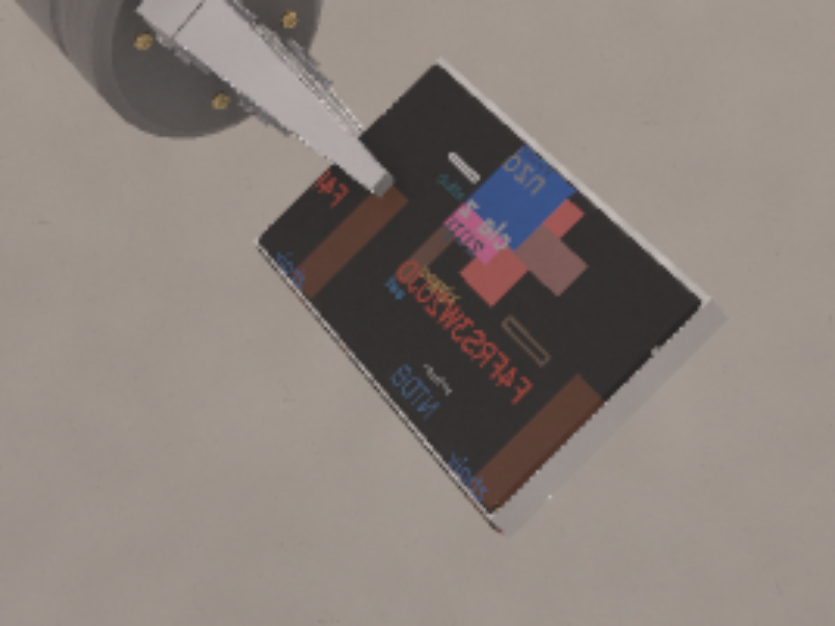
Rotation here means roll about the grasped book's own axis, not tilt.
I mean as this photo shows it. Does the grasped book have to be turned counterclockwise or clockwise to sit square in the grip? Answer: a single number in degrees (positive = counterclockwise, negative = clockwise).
5
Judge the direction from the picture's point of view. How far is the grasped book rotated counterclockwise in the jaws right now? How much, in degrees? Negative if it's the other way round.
-5
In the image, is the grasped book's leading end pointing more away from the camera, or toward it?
toward
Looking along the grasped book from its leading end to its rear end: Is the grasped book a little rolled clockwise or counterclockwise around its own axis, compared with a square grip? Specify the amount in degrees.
5° clockwise
